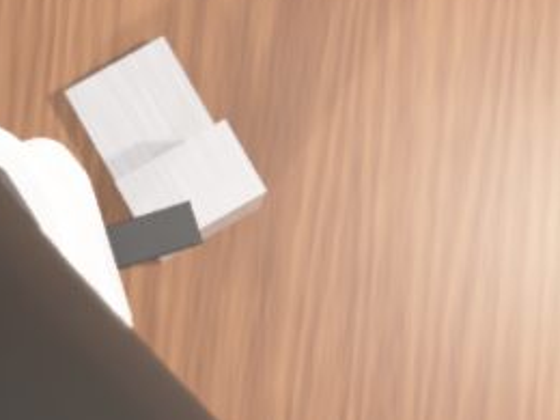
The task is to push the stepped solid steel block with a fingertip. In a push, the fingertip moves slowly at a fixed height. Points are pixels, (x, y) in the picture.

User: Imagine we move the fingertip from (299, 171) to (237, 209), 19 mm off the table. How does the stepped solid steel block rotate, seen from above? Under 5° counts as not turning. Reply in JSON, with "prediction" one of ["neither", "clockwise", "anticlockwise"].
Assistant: {"prediction": "clockwise"}
